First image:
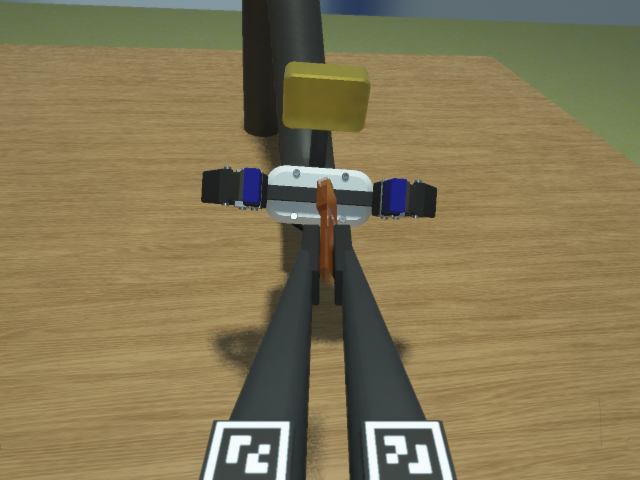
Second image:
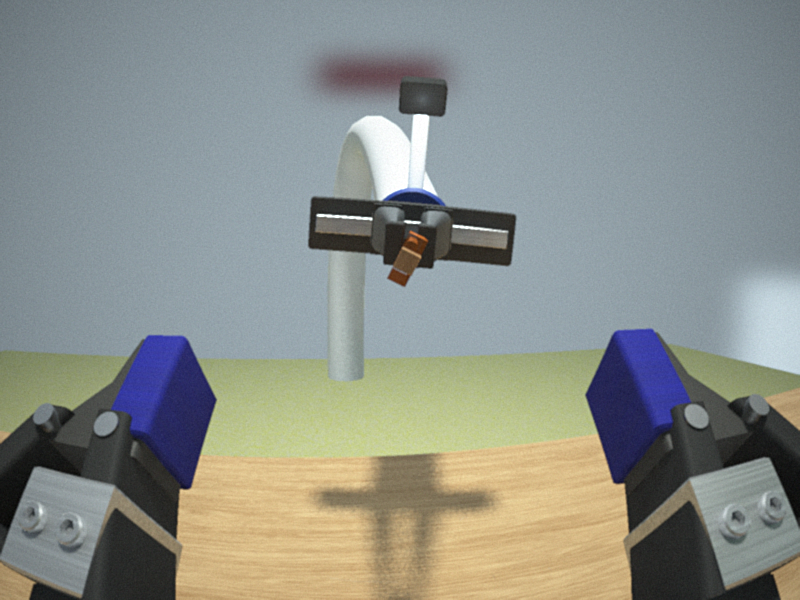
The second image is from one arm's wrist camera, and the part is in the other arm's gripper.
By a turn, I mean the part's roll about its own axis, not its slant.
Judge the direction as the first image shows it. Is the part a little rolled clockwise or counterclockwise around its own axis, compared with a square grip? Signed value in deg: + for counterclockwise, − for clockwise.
21
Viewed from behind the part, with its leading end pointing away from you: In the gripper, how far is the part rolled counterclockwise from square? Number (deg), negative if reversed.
21
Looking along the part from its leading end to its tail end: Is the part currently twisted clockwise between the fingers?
Yes
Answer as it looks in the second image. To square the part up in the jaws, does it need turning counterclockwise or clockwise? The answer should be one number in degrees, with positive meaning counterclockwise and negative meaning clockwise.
21
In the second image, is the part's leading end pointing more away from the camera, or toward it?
Toward
